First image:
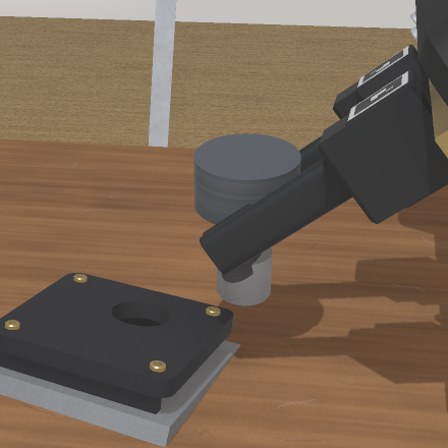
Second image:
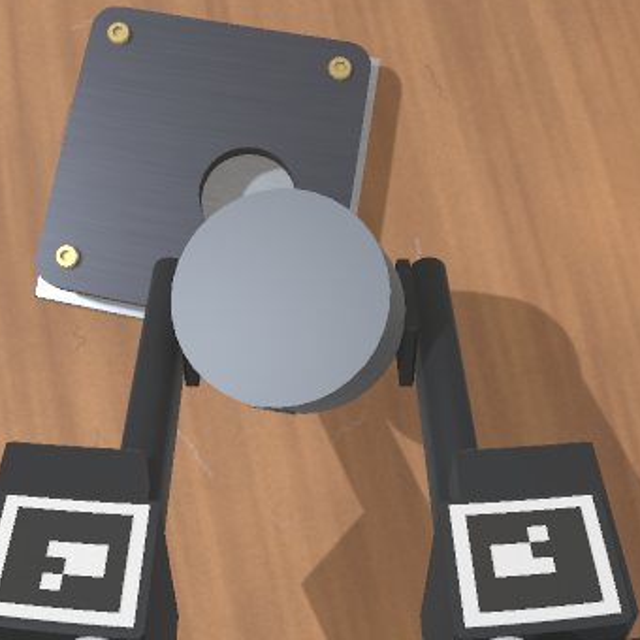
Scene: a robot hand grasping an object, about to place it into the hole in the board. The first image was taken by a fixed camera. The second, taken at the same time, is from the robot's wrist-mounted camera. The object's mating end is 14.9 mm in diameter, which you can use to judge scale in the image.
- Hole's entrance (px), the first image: [141, 313]
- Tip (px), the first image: [243, 291]
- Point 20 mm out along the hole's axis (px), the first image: [147, 246]
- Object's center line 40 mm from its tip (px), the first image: [246, 165]
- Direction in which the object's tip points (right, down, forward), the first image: [0.09, 0.87, 0.48]
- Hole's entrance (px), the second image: [247, 194]
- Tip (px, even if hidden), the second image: [342, 339]
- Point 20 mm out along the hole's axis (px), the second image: [241, 166]
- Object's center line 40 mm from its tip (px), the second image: [283, 299]
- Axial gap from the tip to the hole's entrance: 5.5 mm
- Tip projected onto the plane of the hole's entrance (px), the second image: [341, 341]
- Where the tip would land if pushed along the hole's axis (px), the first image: [241, 309]

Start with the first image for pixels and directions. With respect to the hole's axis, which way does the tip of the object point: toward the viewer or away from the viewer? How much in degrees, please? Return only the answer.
Away, 12.2°

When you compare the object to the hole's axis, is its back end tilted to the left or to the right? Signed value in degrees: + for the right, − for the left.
-5.1

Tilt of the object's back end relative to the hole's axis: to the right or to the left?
Left

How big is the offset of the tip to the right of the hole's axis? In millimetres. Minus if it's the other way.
27.6

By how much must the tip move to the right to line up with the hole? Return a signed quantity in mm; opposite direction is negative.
-27.6

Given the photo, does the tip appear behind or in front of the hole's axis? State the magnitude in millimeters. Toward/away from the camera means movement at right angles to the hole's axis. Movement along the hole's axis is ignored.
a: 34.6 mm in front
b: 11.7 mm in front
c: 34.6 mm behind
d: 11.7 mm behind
d

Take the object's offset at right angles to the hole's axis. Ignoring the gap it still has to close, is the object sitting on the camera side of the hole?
No
